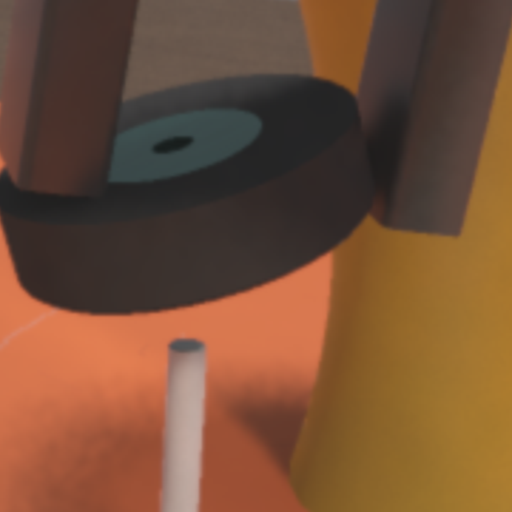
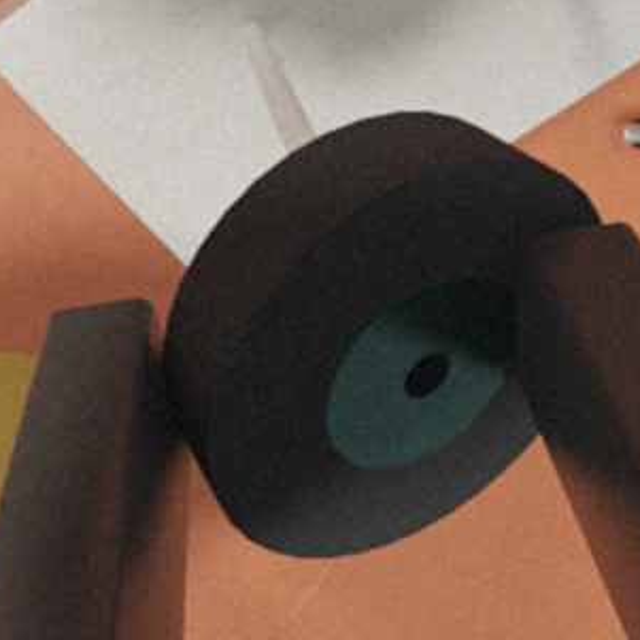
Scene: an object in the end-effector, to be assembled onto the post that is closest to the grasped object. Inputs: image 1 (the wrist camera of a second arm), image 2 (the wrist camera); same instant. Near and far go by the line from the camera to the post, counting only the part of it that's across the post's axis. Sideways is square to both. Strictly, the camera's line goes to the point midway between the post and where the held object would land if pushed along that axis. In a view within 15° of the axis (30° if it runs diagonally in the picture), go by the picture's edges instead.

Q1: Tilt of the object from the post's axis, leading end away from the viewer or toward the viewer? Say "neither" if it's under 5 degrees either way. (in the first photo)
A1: neither
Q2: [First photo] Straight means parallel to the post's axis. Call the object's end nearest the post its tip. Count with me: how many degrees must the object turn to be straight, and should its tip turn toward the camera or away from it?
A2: 4 degrees, toward the camera.
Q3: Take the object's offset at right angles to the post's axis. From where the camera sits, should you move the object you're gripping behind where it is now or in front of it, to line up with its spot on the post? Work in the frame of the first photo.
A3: In front
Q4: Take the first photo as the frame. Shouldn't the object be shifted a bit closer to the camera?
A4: Yes
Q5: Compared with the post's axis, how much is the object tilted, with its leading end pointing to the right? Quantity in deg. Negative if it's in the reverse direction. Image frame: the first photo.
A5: 16
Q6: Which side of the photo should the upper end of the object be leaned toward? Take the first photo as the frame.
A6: The right.
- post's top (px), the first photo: (187, 343)
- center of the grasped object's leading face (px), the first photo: (195, 234)
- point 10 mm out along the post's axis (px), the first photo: (191, 262)
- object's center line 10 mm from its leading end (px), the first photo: (175, 154)
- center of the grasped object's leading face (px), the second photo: (358, 305)
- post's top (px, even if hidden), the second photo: (332, 212)
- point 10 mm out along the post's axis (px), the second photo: (358, 267)
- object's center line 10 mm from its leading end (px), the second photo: (419, 367)
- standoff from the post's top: 12.5 mm
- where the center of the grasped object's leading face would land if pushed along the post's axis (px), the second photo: (327, 233)
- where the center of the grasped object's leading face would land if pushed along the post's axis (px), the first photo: (190, 335)
